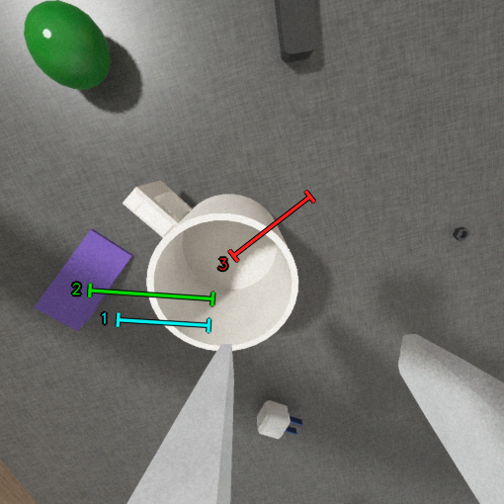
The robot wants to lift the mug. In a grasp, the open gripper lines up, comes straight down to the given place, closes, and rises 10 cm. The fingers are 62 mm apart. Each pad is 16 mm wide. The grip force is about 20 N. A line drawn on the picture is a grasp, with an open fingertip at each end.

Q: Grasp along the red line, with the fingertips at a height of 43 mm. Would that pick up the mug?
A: Yes
